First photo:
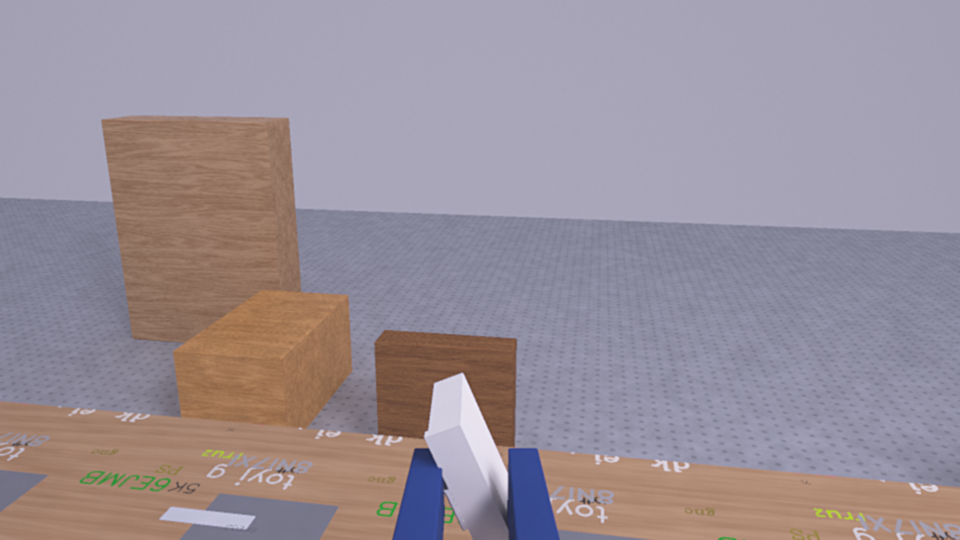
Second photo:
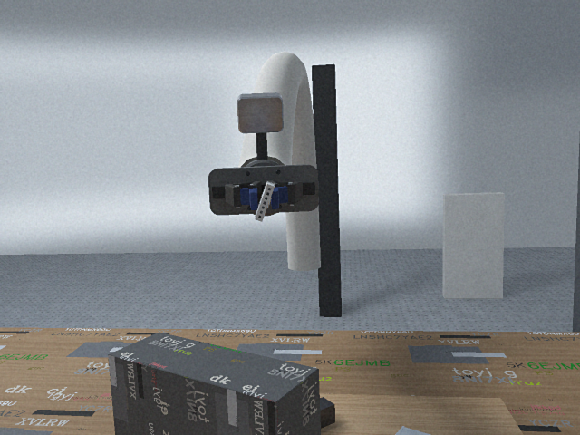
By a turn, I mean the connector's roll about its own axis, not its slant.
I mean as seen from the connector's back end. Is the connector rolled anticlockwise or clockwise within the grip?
anticlockwise
